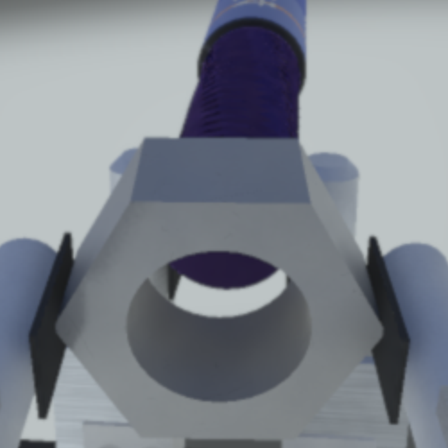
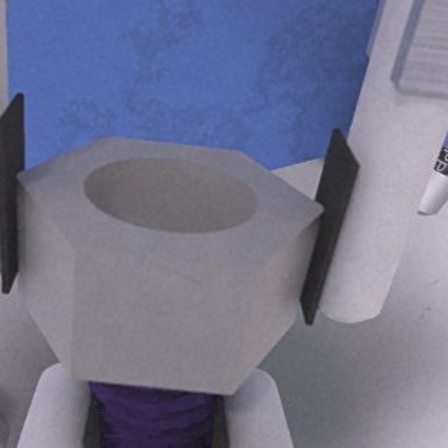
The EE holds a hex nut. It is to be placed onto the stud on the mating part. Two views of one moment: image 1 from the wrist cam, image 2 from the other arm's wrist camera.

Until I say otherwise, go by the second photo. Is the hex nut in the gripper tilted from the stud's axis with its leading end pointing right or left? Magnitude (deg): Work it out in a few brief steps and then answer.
Leading end at [156, 309]
20 mm back along its center line: [170, 194]
If it were straight, that would be at [158, 194]
The difference has a component of 12.0 px right
At about 7.05 px/mm, that's 12.0 / 7.05 = 1.7 mm
Its tail end leans asin(1.7 / 20) = 5° that way, so its leading end points left
Answer: left, 5°

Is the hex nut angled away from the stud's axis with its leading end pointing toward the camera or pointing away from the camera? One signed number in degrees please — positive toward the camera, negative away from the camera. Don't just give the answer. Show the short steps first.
If it were straight, the hex nut would be seen about 55° from end-on
It's seen about 56° from end-on
Its tail end leans 56 - 55 = 1° away from the camera, so its leading end points toward the camera
Answer: +1
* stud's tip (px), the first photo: [223, 233]
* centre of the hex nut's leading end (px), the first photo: [219, 251]
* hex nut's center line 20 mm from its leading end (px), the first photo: [219, 328]
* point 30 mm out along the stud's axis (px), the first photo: [203, 350]
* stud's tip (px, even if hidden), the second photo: [156, 338]
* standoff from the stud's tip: 5.7 mm
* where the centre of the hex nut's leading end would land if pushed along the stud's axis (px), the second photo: [156, 338]
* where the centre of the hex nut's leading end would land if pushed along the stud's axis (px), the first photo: [223, 232]
